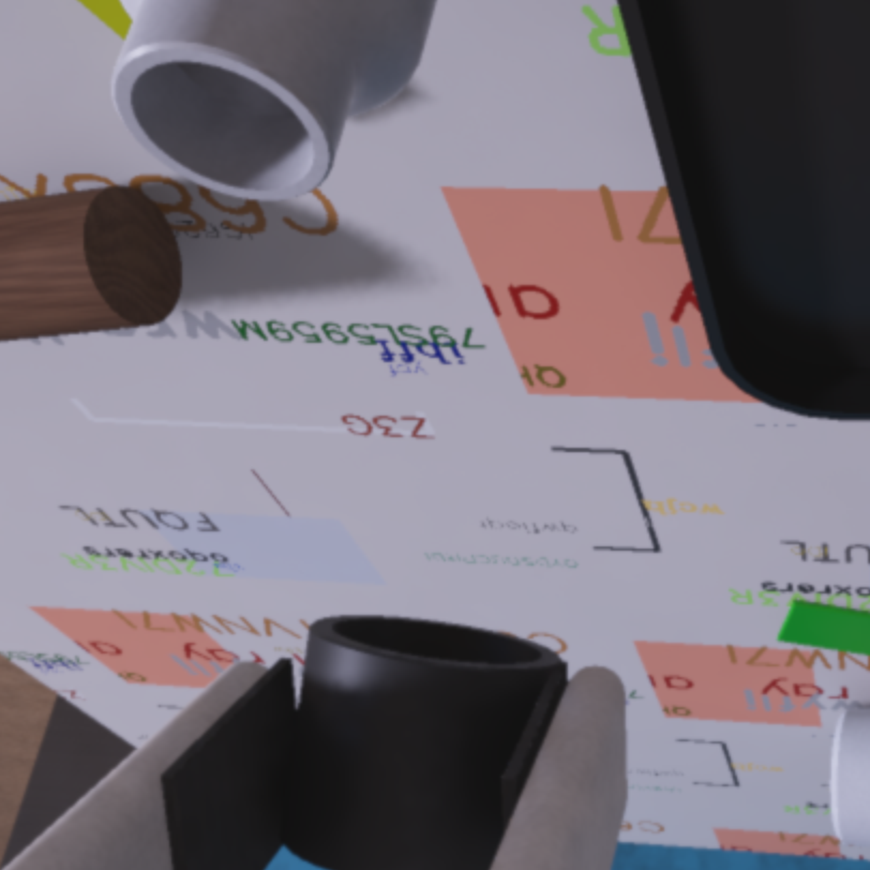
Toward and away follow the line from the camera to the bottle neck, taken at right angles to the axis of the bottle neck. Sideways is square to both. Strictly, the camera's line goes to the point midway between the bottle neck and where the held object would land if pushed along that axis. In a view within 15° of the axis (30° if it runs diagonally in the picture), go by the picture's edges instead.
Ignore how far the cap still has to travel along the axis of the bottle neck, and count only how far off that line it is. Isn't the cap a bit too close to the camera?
No

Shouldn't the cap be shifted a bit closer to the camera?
Yes

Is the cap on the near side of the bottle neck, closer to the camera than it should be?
No

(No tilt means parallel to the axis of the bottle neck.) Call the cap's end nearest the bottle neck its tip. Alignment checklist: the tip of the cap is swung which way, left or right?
left

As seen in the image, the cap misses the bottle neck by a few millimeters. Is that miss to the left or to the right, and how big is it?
To the right, 30.7 mm

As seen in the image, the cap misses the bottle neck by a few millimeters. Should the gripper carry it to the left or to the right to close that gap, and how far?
To the left, 30.7 mm

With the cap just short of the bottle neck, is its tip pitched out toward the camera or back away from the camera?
Out toward the camera

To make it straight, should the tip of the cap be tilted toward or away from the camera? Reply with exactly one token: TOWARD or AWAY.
AWAY

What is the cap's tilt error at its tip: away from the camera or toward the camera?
The tip is off by 31° toward the camera.
